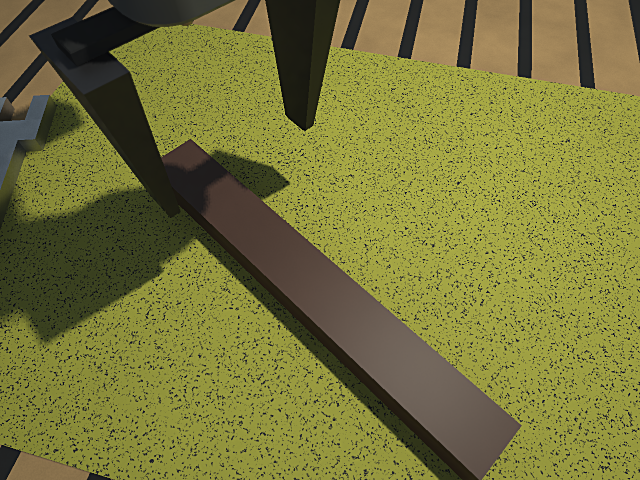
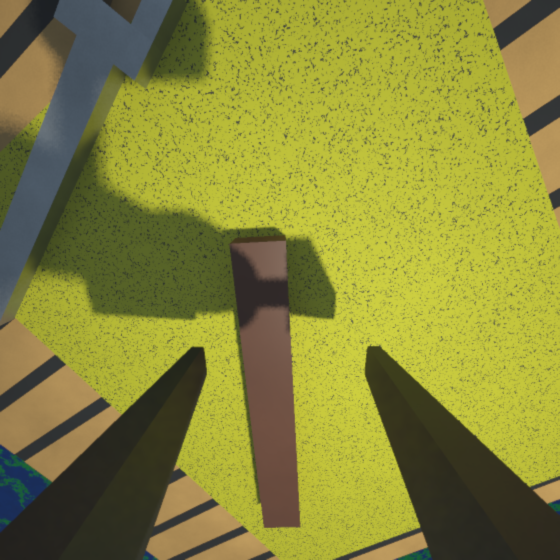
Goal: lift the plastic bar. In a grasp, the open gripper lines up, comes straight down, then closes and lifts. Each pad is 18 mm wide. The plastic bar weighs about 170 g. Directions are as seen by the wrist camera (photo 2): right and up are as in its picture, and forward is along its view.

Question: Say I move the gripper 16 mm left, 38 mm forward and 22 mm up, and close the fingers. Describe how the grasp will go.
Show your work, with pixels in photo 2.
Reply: Open fingertips: (198, 312) and (324, 311)
Their height above the table: 7 mm
Way in: clear.
The fingers overlap it by 14 mm from their tips.
Width at the pads: 34 mm
Once gripped, the pads press on it head-on.
Weight: about 170 g
Center of mass: (272, 404), 79 mm horizontally from the middle of where it's gripped
The pads can hold that.
Answer: It's held firmly, and lifts cleanly.

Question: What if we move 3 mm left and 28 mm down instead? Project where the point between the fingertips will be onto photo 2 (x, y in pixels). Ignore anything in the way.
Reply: (279, 410)

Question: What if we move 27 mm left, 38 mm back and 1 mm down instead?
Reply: (221, 390)

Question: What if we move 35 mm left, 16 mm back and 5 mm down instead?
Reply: (215, 378)

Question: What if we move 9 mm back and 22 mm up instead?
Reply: (285, 322)
